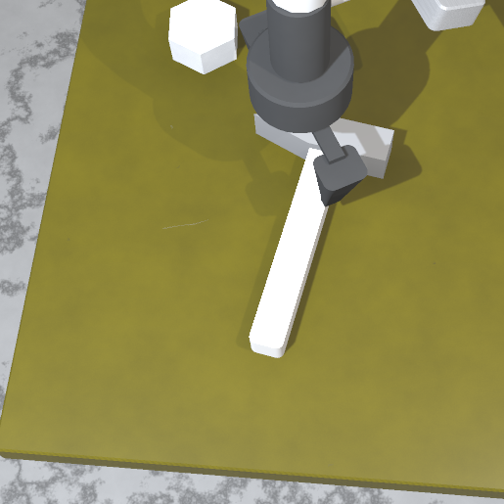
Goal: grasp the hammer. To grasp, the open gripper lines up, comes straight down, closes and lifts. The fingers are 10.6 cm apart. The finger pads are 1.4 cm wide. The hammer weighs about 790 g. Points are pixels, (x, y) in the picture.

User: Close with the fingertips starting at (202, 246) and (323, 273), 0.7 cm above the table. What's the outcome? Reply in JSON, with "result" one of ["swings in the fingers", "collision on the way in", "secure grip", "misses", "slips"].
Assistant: {"result": "swings in the fingers"}
